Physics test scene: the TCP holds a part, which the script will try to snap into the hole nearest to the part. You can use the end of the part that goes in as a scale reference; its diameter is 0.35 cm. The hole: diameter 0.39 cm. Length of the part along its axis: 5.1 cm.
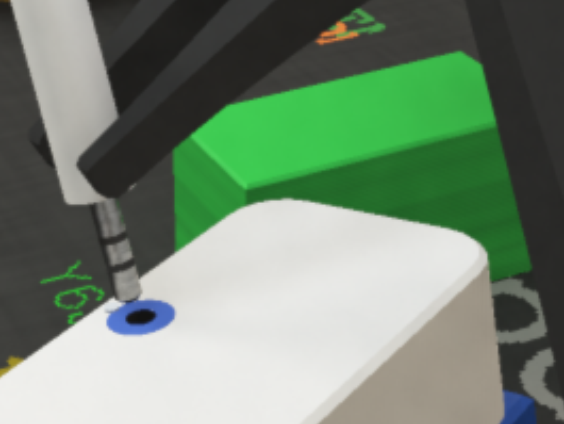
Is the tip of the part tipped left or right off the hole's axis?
Right
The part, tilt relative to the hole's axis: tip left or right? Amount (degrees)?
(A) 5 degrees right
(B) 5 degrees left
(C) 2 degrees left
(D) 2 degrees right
A
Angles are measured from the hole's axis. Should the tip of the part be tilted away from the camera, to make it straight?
Yes
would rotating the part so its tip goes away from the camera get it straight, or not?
yes
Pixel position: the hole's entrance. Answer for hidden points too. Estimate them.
[140, 317]
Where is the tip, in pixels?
[129, 299]
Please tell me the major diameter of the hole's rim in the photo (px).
32 px
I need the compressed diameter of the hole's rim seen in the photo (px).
15 px
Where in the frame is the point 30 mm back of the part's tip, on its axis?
[66, 65]
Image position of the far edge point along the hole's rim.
[139, 310]
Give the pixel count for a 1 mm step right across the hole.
8.2
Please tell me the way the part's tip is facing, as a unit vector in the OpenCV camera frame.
[0.26, 0.96, 0.10]
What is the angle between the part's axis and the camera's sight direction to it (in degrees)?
71 degrees
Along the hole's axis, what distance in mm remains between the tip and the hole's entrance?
2.5 mm
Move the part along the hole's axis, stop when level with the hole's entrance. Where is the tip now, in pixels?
[132, 317]
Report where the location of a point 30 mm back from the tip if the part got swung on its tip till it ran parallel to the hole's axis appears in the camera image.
[89, 70]
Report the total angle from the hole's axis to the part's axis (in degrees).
10 degrees
